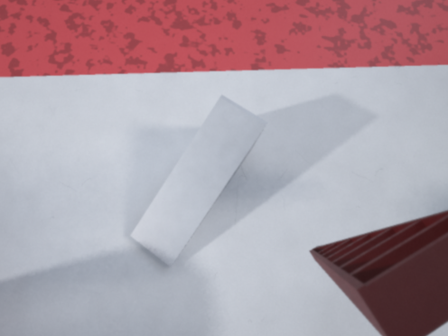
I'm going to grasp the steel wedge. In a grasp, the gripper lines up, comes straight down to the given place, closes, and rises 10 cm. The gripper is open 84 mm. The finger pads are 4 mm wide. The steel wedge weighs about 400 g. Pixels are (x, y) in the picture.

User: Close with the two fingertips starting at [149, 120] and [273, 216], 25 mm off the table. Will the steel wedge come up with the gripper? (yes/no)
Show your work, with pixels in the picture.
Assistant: Way in: clear.
The fingers overlap it by 3 mm from their tips.
Width at the pads: 27 mm
Once gripped, the pads press on it about 5° from head-on.
Weight: about 400 g
Center of mass: [207, 168], 2 mm horizontally from the middle of where it's gripped
The pads can hold that.
Answer: yes
